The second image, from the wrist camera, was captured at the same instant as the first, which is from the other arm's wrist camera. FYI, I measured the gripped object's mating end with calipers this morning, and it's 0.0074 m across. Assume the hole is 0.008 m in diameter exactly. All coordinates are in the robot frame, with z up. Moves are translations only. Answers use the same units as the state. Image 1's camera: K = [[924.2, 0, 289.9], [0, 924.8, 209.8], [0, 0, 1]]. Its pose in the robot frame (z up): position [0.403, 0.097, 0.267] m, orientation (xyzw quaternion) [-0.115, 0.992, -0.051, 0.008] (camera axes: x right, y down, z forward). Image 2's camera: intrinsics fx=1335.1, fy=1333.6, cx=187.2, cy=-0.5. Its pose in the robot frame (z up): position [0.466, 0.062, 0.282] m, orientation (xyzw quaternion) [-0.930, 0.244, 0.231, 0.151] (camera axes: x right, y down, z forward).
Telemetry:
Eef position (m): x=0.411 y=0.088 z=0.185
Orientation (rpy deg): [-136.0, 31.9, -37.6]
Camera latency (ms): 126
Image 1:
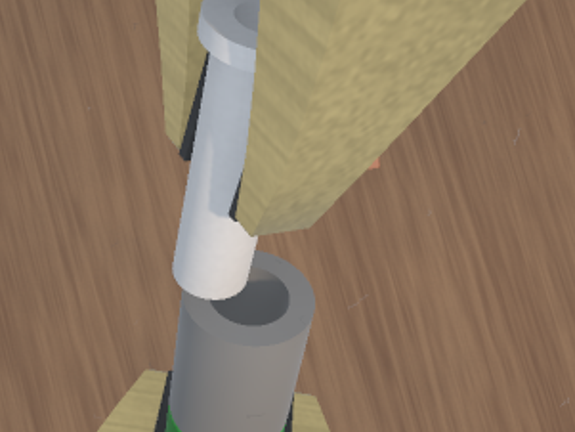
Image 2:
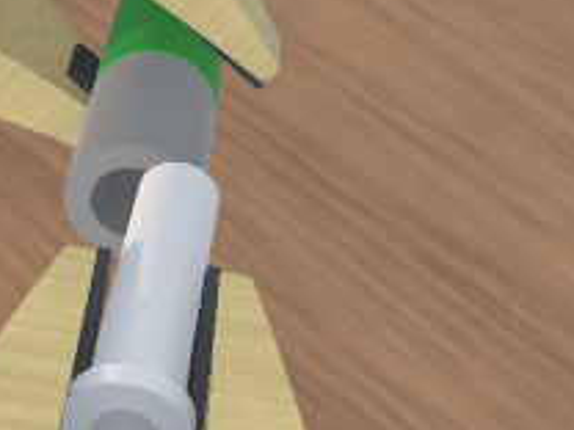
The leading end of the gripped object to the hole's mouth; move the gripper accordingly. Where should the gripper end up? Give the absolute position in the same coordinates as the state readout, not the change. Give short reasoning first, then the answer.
Now at x=0.411 y=0.088 z=0.185
Move by x=-0.004 y=0.001 z=0.001
x: 0.411 - 0.004 = 0.407
y: 0.088 + 0.001 = 0.089
z: 0.185 + 0.001 = 0.186
Answer: x=0.407 y=0.089 z=0.186
